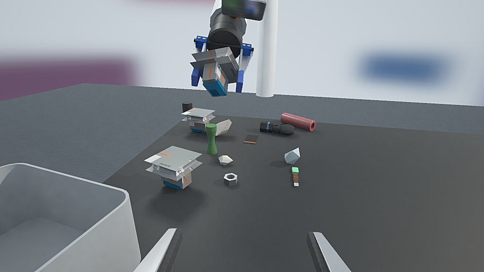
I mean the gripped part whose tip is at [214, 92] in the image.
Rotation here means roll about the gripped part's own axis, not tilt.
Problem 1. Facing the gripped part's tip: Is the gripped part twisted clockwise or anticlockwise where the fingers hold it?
anticlockwise
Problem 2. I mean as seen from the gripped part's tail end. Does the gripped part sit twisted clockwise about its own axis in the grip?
yes
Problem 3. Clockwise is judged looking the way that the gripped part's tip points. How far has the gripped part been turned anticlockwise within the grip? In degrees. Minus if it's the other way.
-25
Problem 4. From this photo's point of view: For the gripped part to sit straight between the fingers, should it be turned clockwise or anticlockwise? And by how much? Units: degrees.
clockwise, 25°
